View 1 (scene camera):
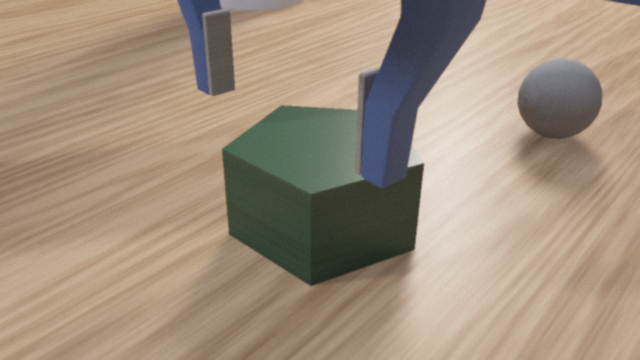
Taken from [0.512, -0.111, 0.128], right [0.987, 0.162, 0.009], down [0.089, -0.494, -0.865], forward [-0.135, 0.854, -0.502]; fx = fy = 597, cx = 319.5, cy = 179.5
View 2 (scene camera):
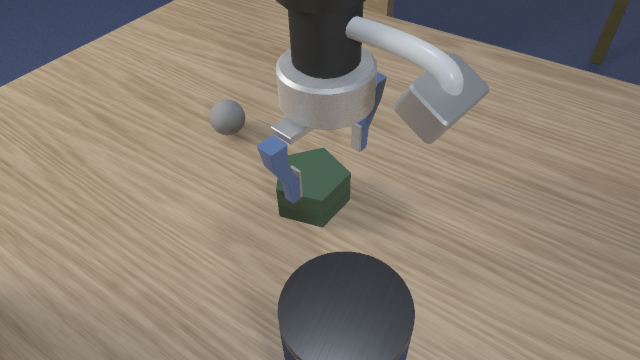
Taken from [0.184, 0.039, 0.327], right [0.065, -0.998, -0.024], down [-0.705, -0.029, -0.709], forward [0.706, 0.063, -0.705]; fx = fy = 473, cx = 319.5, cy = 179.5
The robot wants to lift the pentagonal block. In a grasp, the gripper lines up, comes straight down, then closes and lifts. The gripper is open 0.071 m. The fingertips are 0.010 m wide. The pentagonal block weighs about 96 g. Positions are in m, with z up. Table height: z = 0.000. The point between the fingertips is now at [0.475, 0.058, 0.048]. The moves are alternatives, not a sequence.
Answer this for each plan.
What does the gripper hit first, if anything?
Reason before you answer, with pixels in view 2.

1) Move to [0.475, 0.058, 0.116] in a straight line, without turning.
Path of the gripper's tip: [328, 170] to [327, 105]
Height above the table: 0.048 m to 0.116 m
Nothing is in the way.
Answer: Nothing

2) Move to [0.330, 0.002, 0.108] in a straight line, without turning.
Path of the gripper's tip: [328, 170] to [415, 278]
Height above the table: 0.048 m to 0.108 m
After 0.111 m, a finger hits the can at [323, 255].
Answer: The can
